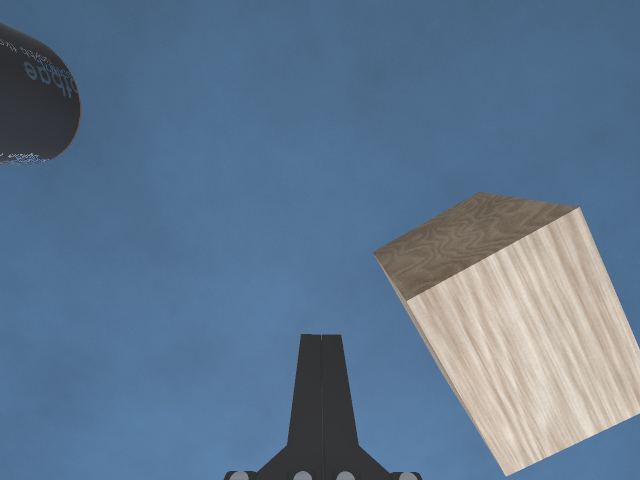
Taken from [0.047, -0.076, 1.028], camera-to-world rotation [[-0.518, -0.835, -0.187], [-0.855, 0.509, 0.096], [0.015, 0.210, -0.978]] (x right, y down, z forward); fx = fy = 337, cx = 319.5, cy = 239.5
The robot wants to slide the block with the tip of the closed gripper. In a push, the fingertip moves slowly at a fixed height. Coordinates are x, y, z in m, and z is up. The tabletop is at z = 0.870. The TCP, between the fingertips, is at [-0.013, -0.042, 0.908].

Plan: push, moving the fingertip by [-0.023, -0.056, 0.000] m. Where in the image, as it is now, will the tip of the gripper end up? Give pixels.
[473, 325]

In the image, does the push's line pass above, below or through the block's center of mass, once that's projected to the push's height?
Through it

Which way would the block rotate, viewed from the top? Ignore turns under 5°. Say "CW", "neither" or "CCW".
neither

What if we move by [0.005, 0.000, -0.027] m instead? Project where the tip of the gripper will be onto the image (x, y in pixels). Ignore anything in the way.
[314, 310]
